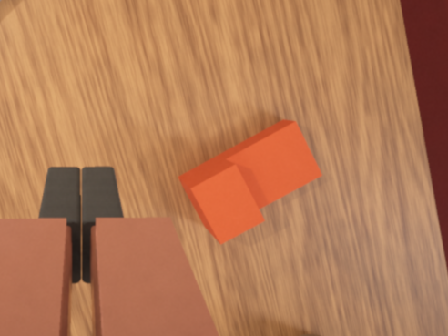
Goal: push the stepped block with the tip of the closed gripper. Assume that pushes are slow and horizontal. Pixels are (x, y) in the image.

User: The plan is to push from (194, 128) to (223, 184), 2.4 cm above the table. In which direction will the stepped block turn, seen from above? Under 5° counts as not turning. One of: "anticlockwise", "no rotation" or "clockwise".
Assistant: anticlockwise
